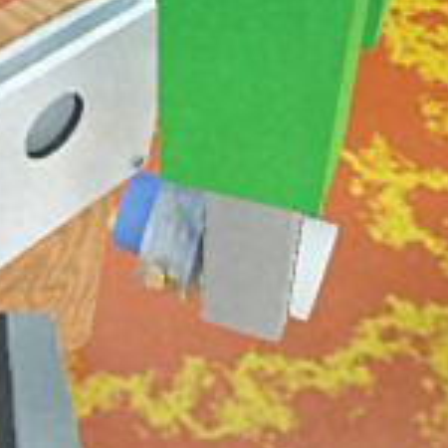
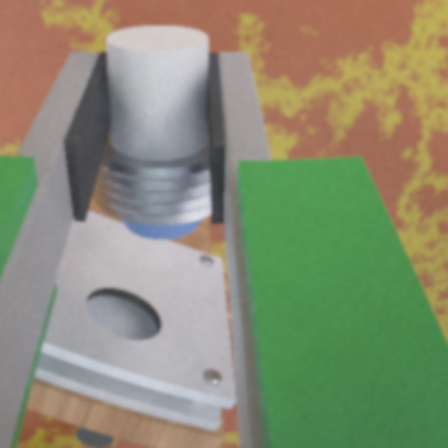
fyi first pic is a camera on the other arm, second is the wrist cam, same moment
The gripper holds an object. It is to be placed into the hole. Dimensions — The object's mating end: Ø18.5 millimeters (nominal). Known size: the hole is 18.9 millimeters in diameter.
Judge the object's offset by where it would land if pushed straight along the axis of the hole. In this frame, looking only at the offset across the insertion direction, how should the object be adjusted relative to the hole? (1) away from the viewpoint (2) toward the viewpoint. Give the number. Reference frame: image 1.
2
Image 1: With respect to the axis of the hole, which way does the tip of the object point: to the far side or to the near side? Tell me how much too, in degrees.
10° to the near side
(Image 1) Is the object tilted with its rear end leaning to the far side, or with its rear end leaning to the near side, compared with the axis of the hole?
far side
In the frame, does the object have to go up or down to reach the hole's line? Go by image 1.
It has to go up in the frame.
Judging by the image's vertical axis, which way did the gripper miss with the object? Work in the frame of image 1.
Down
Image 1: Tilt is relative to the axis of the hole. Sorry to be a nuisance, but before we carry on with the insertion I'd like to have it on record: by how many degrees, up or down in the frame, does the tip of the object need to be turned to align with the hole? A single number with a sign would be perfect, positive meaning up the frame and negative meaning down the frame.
+21°
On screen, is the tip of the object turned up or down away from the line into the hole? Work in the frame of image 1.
down
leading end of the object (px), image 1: (126, 208)
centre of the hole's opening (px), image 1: (54, 126)
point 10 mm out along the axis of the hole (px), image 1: (84, 150)
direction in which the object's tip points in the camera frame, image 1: [-0.89, -0.30, 0.33]
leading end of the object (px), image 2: (161, 219)
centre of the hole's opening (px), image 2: (124, 313)
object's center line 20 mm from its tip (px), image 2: (159, 142)
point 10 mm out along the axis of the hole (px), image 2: (138, 283)
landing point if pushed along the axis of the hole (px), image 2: (126, 294)
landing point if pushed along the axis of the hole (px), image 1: (53, 148)
